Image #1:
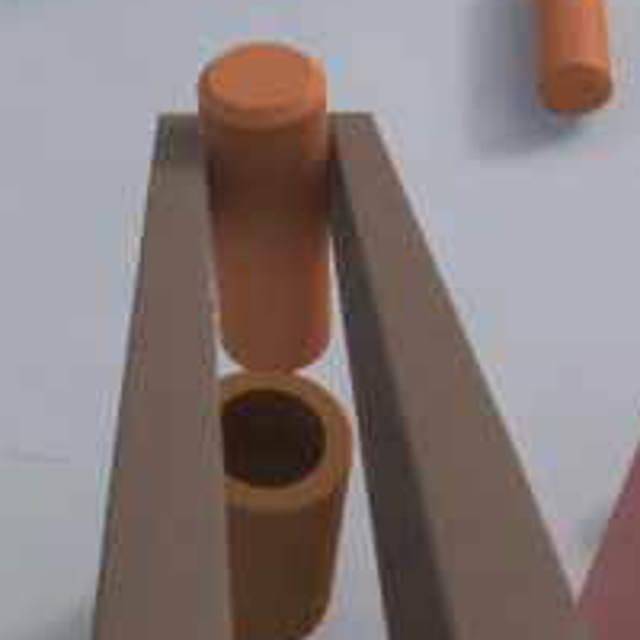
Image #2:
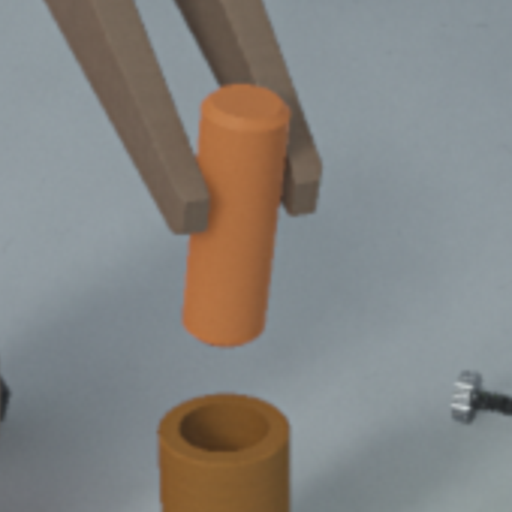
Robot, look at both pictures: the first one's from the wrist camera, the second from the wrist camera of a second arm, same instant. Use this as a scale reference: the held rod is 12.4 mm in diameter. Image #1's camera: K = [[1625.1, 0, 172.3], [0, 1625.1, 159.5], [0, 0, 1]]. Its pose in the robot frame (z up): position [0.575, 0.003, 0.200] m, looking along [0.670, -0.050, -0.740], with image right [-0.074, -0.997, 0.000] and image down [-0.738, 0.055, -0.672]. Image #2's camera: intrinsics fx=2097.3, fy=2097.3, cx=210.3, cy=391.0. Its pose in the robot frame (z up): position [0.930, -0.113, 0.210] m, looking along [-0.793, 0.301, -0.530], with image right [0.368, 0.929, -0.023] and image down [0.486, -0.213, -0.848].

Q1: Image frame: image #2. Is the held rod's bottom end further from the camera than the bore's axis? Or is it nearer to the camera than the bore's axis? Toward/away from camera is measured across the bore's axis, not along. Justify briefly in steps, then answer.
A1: Image #2: bottom at [222, 328], bore at [223, 427]
Image #1: bottom at [275, 339], bore at [267, 437]
Let g be the gap along the axis, d the offset away from image #2's camera, and s the offset to the right in image #2
s ≈ 0.2 mm
In image #2 it looks 14.5 mm out along the axis: 0.84 g + 0.54 d = 14.5
In image #1 it looks 10.7 mm out along the axis: 0.54 g - 0.83 d + 0.16 s = 10.7
Solving: g = 18.0 mm, d = -1.1 mm
Answer: Nearer
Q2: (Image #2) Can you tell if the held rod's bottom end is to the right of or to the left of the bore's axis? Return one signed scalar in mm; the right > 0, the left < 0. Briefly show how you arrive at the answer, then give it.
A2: Bottom at [222, 328], bore at [223, 427]
Gap along the axis ≈ 18.1 mm
Pushed straight in, it lands at [225, 431]
Its miss has a component of 1.3 px to the right
Scale that way ≈ 6.56 px/mm
Offset = 1.3 / 6.56 = 0.2 mm
Answer: 0.2
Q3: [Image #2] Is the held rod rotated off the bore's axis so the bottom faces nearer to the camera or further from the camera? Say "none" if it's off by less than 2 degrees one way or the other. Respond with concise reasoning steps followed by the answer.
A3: Bottom at [222, 328]
30 mm back along its center line: [241, 151]
If it were straight, that would be at [218, 143]
The difference has a component of 6.3 px nearer to the camera
At about 3.09 px/mm, that's 6.3 / 3.09 = 2.0 mm
Its tail end leans asin(2.0 / 30) = 4° that way, so its bottom points further from the camera
Answer: Further
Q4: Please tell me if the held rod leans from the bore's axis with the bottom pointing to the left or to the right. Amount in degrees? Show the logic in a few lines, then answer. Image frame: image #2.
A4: Bottom at [222, 328]
30 mm back along its center line: [241, 151]
If it were straight, that would be at [218, 143]
The difference has a component of 22.4 px to the right
At about 7.16 px/mm, that's 22.4 / 7.16 = 3.1 mm
Its tail end leans asin(3.1 / 30) = 6° that way, so its bottom points to the left
Answer: 6 degrees left
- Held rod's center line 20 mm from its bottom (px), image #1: [268, 209]
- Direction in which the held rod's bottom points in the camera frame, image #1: [0.08, 0.74, 0.67]
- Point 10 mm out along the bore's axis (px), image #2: [222, 371]
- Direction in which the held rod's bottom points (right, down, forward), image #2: [-0.08, 0.81, 0.58]
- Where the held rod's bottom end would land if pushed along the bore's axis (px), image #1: [268, 429]
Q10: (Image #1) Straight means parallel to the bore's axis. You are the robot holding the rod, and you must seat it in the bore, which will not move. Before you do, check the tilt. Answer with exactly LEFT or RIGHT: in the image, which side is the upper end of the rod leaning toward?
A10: LEFT
